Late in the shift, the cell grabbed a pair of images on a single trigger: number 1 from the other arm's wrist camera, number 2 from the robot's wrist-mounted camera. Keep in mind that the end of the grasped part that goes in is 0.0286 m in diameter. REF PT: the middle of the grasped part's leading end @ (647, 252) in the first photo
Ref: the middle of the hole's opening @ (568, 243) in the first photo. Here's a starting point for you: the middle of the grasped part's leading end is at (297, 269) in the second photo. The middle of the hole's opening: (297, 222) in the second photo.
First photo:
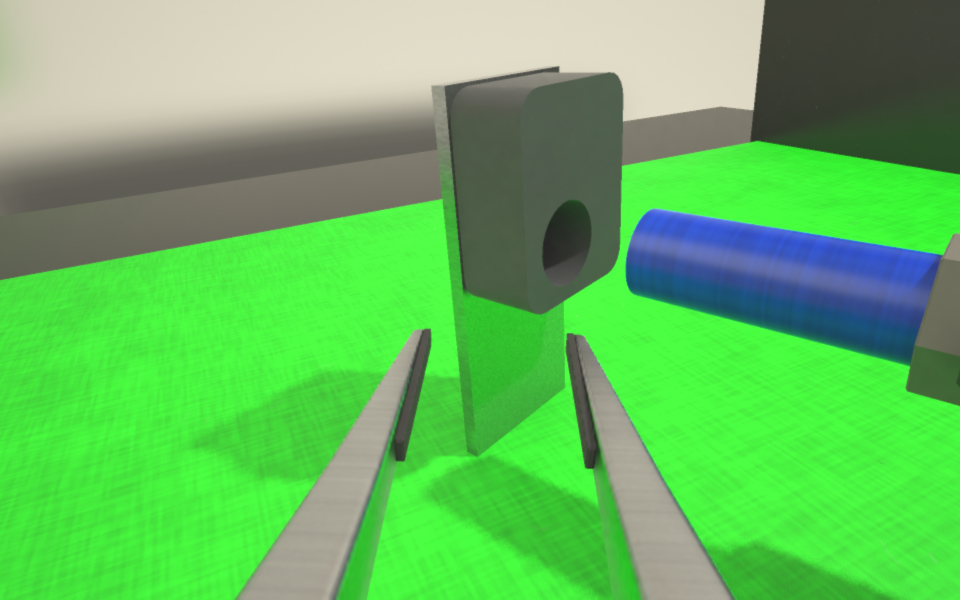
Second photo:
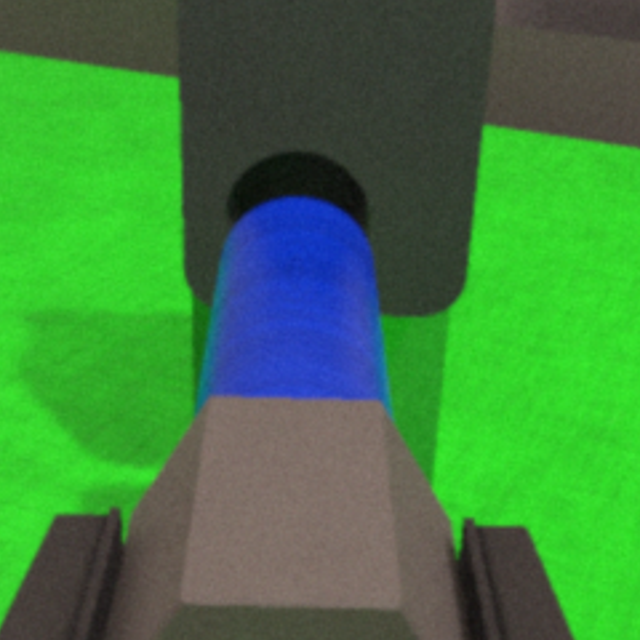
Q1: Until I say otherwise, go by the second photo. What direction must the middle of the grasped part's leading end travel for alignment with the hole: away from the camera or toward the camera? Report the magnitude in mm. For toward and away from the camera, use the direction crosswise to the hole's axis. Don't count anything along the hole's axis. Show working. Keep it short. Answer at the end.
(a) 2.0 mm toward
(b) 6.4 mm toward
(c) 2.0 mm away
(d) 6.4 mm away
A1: The second photo: tip at (297, 269), hole at (297, 222)
The first photo: tip at (647, 252), hole at (568, 243)
Let g be the gap along the axis, d the offset away from the second photo's camera, and s the offset to the right in the second photo
s ≈ 0.2 mm
In the second photo it looks 8.7 mm out along the axis: 0.35 g + 0.94 d = 8.7
In the first photo it looks 25.4 mm out along the axis: 0.85 g + 0.21 d + 0.49 s = 25.4
Solving: g = 30.3 mm, d = -2.0 mm
Answer: c
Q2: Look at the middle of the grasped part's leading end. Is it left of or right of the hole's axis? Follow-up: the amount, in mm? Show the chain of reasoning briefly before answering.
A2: Tip at (297, 269), hole at (297, 222)
Gap along the axis ≈ 30.3 mm
Pushed straight in, it lands at (298, 213)
Its miss has a component of 1.2 px right
Scale that way ≈ 4.74 px/mm
Offset = 1.2 / 4.74 = 0.3 mm
Answer: 0.3 mm right
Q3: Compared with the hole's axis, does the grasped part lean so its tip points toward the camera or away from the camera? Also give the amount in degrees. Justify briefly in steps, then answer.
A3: If it were straight, the grasped part would be seen about 23° from end-on
It's seen about 24° from end-on
Its rear end leans 24 - 23 = 1° away from the camera, so its tip points toward the camera
Answer: 1° toward
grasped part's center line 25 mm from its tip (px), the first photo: (724, 268)
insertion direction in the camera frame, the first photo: [-0.76, -0.22, 0.62]
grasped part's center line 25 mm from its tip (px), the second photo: (295, 331)
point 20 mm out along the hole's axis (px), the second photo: (296, 258)
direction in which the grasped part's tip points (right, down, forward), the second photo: [-0.01, -0.49, 0.87]
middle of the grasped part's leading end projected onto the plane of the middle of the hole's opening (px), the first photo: (568, 237)
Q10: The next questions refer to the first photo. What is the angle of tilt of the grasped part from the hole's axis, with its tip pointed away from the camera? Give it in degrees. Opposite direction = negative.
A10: -1
